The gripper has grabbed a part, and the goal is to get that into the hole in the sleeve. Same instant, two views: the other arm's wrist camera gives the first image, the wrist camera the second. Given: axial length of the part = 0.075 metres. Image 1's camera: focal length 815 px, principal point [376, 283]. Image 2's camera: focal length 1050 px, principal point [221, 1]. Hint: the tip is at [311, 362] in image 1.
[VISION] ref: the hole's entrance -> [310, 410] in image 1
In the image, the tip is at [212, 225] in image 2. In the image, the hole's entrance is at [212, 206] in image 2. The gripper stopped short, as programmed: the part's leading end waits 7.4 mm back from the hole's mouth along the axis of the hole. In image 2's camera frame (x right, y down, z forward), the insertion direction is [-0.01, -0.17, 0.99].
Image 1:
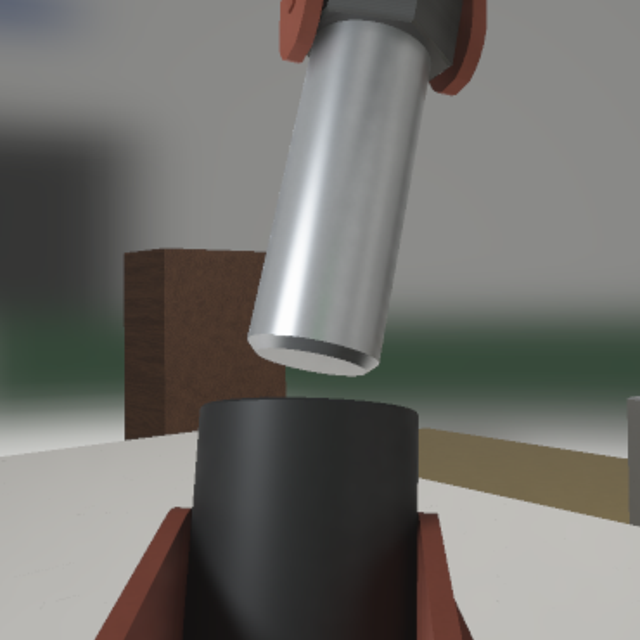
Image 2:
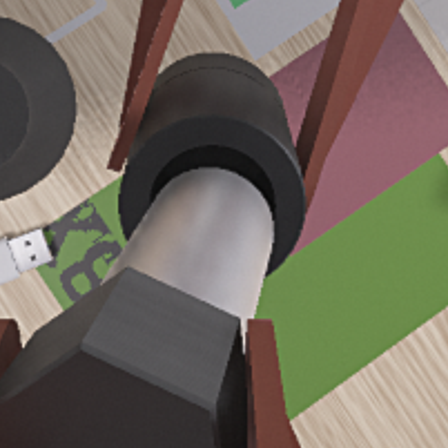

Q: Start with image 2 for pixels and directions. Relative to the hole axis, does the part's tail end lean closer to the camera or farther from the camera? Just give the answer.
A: closer
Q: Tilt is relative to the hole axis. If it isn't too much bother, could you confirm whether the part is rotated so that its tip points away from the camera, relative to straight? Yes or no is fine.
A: Yes
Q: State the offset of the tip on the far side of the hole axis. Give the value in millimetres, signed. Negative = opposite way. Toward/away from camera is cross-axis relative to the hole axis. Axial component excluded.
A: 0.6
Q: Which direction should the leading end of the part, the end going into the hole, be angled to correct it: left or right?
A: left
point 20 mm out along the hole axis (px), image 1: [315, 283]
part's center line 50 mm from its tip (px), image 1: [367, 77]
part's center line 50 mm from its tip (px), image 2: [152, 363]
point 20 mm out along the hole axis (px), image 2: [212, 252]
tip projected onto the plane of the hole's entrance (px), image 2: [212, 209]
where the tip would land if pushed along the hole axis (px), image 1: [309, 411]
